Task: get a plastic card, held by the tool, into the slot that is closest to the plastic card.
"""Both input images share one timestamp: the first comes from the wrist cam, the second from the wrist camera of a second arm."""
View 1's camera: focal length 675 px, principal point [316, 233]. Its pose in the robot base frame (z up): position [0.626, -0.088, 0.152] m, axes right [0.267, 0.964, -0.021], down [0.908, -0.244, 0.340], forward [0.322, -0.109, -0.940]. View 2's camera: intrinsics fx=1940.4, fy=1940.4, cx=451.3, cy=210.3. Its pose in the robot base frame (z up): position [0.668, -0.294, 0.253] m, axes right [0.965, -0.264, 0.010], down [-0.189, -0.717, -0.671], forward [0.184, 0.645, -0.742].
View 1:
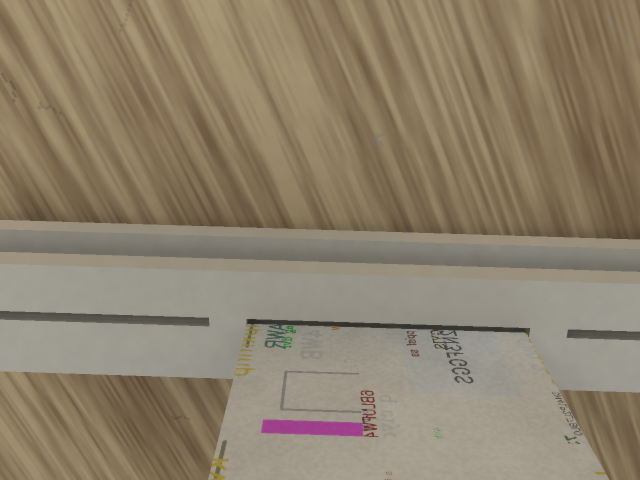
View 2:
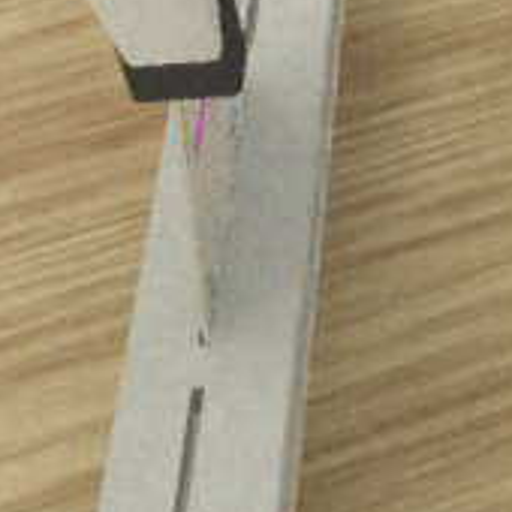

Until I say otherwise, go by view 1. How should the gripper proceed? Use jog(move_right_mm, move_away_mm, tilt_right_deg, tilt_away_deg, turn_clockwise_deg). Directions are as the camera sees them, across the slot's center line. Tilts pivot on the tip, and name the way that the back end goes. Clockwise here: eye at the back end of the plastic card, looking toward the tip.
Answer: jog(0.4, -0.3, 0, 0, 0)
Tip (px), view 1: [386, 329]
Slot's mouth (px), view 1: [387, 327]
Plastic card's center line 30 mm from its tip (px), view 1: [401, 423]
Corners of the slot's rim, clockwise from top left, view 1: [248, 318], [527, 328], [526, 336], [248, 327]
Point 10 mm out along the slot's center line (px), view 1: [392, 353]
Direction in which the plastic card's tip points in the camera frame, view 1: [0.02, -0.34, 0.94]
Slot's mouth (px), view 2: [224, 203]
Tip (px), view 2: [227, 204]
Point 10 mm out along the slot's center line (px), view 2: [219, 157]
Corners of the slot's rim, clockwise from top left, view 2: [237, 79], [248, 79], [211, 343], [198, 342]
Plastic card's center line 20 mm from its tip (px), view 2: [216, 110]
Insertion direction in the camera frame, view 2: [-0.01, 0.67, 0.74]
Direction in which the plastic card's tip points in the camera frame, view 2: [-0.01, 0.67, 0.74]
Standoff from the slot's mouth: 0 mm
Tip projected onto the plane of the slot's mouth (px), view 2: [227, 204]
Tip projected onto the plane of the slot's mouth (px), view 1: [386, 329]
